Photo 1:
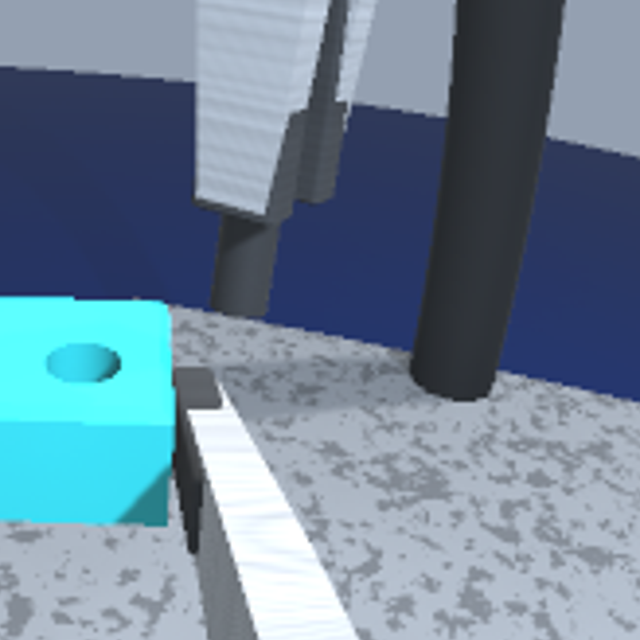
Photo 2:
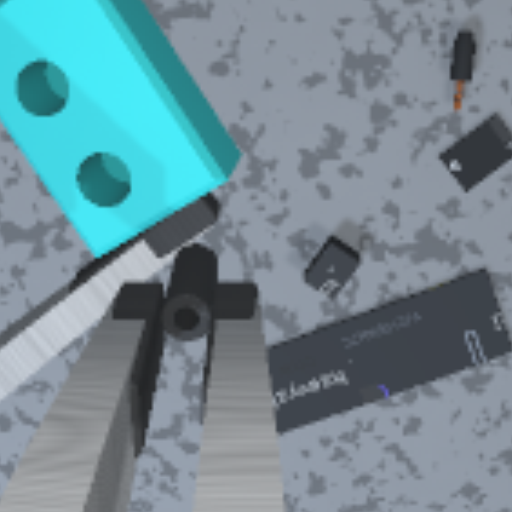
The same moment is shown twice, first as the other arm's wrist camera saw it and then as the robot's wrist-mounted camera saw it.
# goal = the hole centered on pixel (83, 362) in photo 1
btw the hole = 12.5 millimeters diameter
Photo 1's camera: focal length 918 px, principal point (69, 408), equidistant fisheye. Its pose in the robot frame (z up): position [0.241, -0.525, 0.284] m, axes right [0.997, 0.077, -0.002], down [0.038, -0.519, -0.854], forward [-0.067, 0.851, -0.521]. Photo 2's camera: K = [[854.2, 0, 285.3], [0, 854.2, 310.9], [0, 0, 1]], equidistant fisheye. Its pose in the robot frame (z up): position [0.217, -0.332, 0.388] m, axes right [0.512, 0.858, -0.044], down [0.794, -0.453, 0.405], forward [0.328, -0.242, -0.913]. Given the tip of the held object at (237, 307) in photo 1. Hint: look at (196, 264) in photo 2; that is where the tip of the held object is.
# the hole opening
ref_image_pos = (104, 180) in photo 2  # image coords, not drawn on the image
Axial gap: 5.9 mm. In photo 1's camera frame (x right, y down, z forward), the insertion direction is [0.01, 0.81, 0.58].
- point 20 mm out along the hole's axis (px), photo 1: (82, 249)
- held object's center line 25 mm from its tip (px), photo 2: (186, 316)
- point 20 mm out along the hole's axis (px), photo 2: (73, 210)
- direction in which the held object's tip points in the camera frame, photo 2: [-0.03, -0.44, 0.90]
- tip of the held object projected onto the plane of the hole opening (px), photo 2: (201, 254)
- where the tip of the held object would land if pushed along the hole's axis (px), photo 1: (234, 337)

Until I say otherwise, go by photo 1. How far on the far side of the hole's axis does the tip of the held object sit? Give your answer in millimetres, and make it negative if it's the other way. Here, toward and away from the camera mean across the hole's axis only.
+10

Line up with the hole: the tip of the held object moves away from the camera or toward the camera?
toward
